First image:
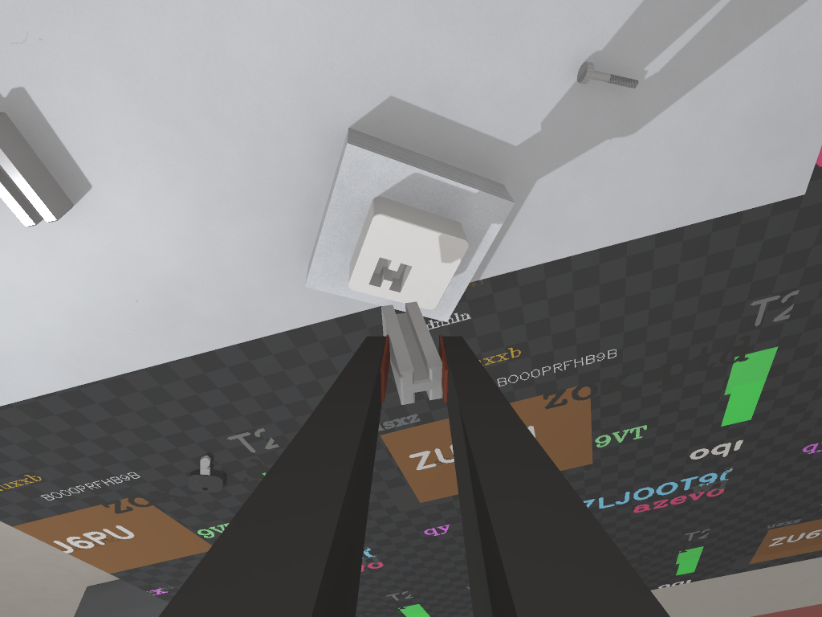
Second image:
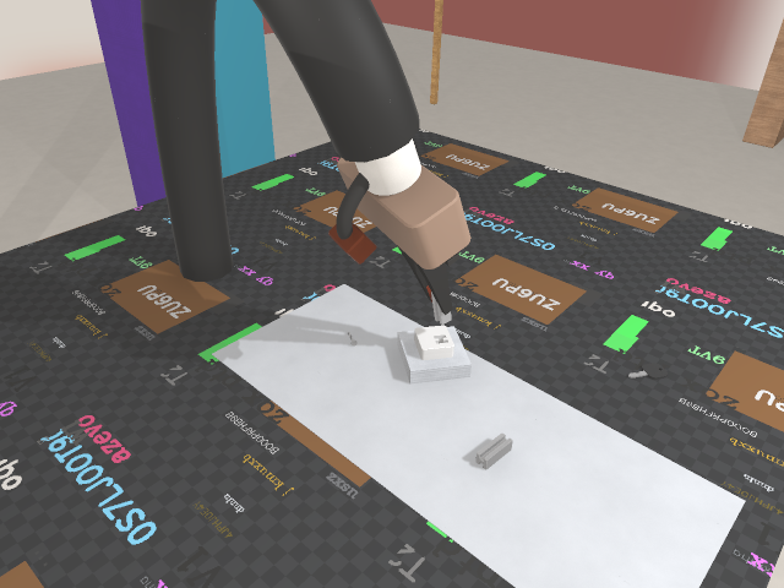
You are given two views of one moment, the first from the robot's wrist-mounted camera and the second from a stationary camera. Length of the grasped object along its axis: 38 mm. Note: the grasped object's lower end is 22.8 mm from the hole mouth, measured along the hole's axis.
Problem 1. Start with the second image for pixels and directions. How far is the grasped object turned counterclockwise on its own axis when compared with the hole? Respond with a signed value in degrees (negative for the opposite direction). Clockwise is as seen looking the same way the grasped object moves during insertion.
22
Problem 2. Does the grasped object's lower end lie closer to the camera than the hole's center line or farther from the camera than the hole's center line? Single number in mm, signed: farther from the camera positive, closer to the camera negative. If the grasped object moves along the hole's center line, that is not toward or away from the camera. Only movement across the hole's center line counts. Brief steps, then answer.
The second image: tip at (443, 320), hole at (440, 339)
The first image: tip at (399, 317), hole at (390, 275)
Let g be the gap along the axis, d the offset away from the second image's camera, and s the offset to the right in the second image
s ≈ 1.2 mm
In the second image it looks 20.5 mm out along the axis: 0.8 g + 0.61 d = 20.5
In the first image it looks 2.1 mm across the axis (right is positive): 0.76 d - 0.65 s = 2.1
Solving: g = 22.7 mm, d = 3.8 mm
=> 3.8
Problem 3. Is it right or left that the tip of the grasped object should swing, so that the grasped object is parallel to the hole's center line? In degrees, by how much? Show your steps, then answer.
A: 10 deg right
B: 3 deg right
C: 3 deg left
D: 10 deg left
Tip at (443, 320)
10 mm back along its center line: (442, 312)
If it were straight, that would be at (444, 312)
The difference has a component of 1.6 px left
At about 0.93 px/mm, that's 1.6 / 0.93 = 1.7 mm
Its back end leans asin(1.7 / 10) = 10° that way, so its tip points right
=> D
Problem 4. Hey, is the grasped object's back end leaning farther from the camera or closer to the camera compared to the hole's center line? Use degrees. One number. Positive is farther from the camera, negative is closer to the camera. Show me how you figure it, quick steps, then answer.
If it were straight, the grasped object would be seen about 54° from end-on
It's seen about 56° from end-on
Its back end leans 56 - 54 = 2° farther from the camera, so its tip points closer to the camera
=> 2
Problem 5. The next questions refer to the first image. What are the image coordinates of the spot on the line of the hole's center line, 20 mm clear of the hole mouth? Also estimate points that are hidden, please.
(392, 306)
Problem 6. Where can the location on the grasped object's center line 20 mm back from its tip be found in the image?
(410, 350)
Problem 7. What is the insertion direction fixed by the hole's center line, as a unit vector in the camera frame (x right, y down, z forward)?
[-0.09, -0.63, 0.77]
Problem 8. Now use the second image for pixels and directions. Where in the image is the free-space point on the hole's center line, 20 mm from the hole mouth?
(441, 324)
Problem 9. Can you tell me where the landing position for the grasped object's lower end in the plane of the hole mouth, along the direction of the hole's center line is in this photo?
(442, 337)
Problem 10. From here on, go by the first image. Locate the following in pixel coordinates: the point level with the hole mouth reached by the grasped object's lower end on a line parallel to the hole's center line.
(396, 281)
